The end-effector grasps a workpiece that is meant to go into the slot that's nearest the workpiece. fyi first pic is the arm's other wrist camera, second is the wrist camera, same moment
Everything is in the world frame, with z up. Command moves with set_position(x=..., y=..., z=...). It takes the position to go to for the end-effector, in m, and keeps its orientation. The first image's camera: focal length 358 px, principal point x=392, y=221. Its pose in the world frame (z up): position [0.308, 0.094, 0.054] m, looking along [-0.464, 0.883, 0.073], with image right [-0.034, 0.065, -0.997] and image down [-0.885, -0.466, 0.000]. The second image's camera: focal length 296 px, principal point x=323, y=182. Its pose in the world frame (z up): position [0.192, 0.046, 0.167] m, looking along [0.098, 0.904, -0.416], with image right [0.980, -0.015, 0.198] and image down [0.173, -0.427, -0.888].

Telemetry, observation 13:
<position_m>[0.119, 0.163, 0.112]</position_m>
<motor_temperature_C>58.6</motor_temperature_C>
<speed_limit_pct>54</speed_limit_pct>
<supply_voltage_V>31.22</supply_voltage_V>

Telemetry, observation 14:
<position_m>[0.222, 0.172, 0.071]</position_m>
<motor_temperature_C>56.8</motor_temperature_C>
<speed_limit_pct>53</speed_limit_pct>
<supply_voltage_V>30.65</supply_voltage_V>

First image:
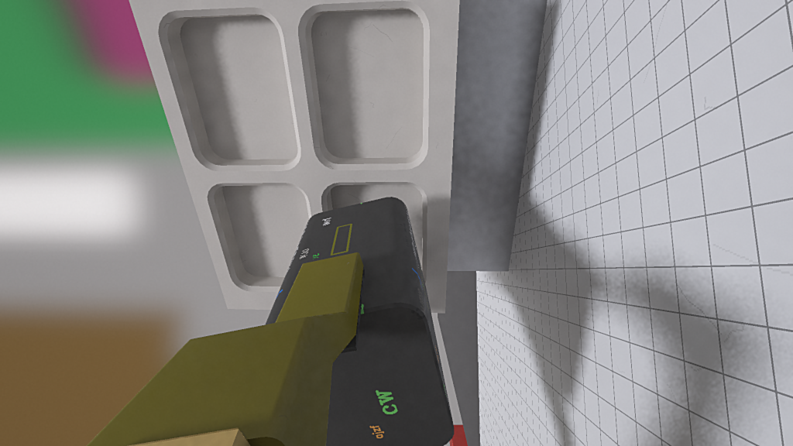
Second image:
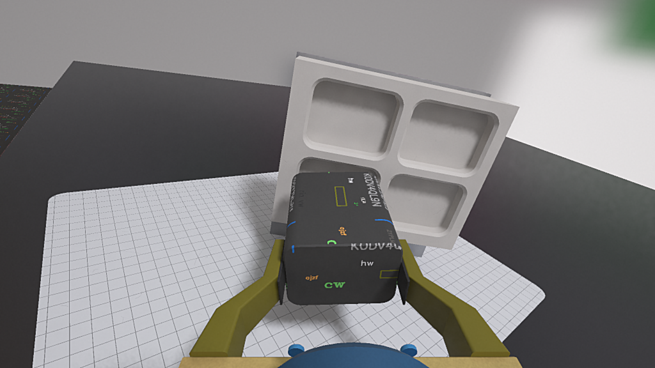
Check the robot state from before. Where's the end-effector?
[0.222, 0.172, 0.071]
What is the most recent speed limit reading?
53%
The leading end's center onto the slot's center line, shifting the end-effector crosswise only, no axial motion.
set_position(x=0.224, y=0.172, z=0.070)
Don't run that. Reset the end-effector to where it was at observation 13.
set_position(x=0.119, y=0.163, z=0.112)
